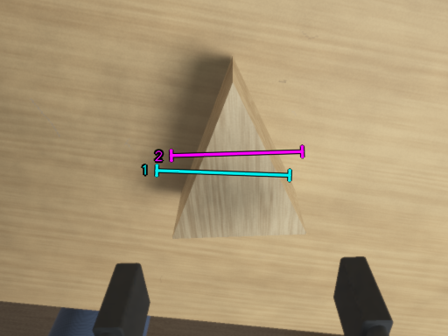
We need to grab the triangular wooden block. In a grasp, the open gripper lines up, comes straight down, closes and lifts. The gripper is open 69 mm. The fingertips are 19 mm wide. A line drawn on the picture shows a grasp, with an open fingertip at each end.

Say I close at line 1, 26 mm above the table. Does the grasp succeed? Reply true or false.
false
